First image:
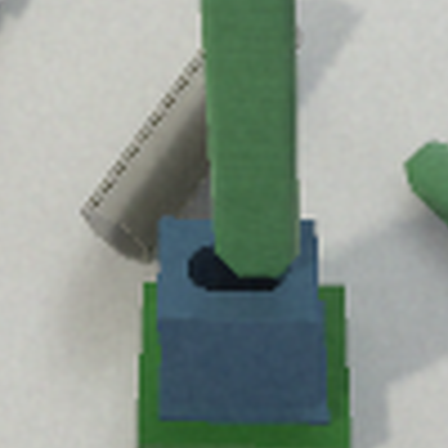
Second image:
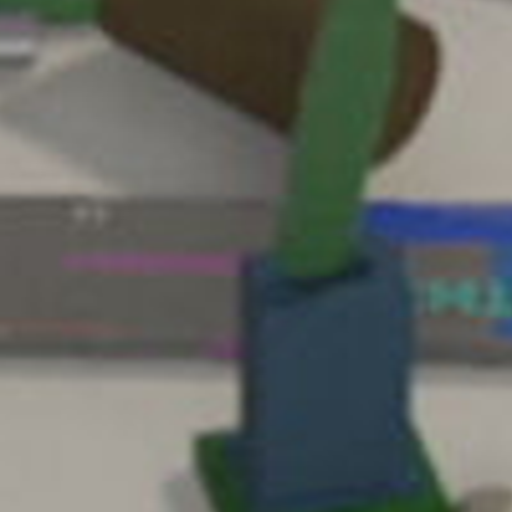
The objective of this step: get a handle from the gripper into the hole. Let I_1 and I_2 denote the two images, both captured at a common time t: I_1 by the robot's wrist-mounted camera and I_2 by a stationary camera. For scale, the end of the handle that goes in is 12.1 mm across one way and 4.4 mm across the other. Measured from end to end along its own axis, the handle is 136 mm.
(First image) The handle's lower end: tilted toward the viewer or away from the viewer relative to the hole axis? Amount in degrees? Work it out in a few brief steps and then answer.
If it were straight, the handle would be seen about 23° from end-on
It's seen about 42° from end-on
Its upper end leans 42 - 23 = 19° away from the viewer, so its lower end points toward the viewer
So: Toward, 19°
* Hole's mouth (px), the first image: (237,268)
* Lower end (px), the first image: (258,268)
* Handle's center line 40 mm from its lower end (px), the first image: (249,51)
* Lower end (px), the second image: (307,270)
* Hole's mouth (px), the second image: (327,271)
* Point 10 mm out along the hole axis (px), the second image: (328,217)
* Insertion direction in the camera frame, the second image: [0.04, 0.74, 0.67]
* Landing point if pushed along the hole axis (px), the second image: (307,273)
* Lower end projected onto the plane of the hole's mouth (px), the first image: (258,270)

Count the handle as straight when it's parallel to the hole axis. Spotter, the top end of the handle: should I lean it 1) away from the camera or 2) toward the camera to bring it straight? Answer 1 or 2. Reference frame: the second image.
1

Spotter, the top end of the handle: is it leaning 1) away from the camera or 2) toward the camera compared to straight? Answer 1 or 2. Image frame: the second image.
2
